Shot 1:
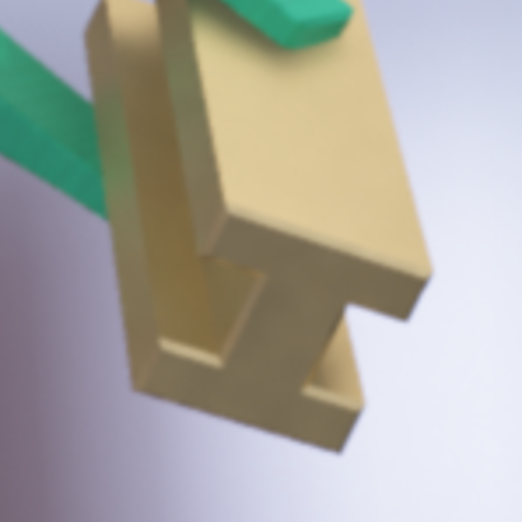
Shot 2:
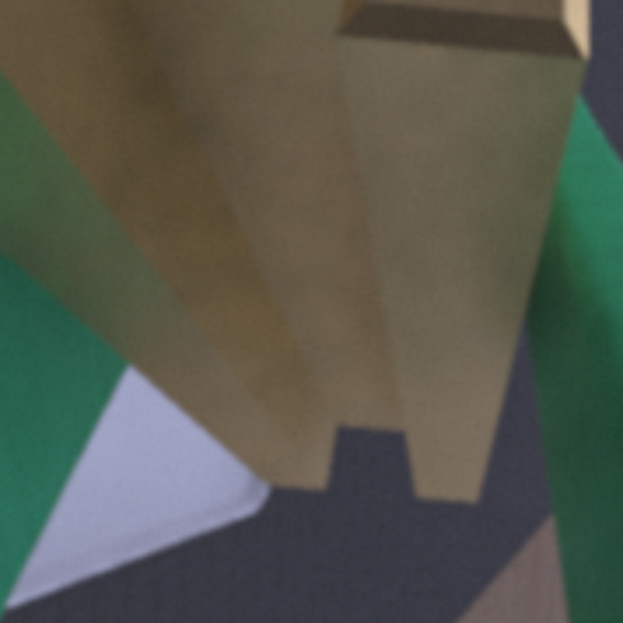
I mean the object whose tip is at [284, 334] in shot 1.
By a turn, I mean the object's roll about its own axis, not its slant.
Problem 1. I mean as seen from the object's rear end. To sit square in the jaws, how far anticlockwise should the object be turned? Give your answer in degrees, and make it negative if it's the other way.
6
